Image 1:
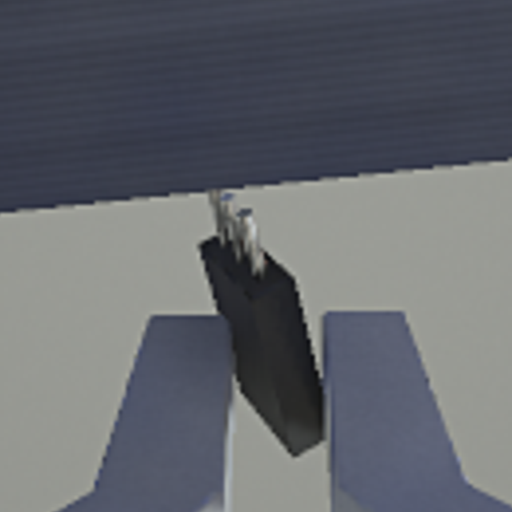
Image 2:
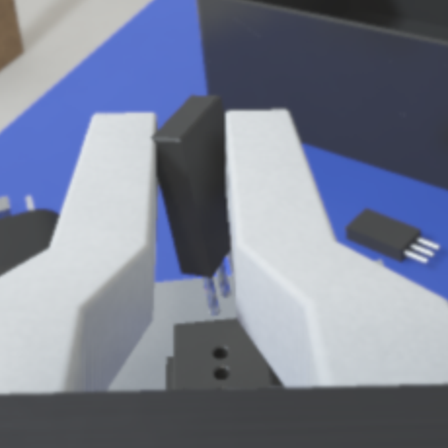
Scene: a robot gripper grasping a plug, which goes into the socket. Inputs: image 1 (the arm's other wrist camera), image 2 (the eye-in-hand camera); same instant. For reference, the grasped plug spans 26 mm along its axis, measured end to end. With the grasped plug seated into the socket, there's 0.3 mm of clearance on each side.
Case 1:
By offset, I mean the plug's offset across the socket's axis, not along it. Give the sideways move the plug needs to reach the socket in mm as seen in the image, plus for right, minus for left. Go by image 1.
+1 mm

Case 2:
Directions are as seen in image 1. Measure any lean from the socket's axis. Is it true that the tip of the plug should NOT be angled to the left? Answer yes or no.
yes

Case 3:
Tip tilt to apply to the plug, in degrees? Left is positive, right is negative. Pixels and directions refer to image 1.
-6°

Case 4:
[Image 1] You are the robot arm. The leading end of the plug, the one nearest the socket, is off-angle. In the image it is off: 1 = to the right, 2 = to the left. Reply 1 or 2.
2

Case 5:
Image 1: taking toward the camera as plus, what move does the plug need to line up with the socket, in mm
+3 mm

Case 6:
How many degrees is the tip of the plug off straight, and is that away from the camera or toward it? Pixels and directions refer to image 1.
3°, toward the camera

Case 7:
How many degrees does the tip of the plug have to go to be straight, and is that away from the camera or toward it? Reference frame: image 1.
3°, away from the camera
